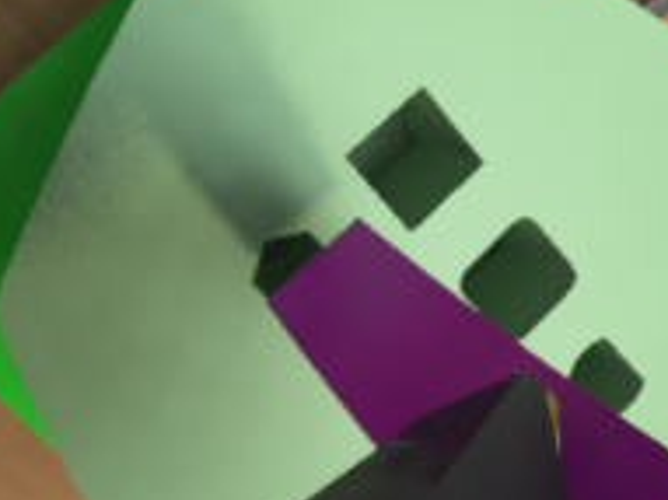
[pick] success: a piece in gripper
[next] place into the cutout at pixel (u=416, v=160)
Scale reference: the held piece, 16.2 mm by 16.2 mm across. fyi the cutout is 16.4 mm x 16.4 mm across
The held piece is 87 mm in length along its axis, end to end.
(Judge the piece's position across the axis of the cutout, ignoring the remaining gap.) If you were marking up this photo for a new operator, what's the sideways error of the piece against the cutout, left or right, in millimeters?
Left, 16 mm
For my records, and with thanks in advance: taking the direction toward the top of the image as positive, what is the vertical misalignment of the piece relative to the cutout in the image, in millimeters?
-15 mm
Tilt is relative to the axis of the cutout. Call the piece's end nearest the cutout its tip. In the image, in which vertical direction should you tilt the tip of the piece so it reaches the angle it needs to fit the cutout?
Down
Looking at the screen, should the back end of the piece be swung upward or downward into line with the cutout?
upward
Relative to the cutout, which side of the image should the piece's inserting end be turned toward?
Right
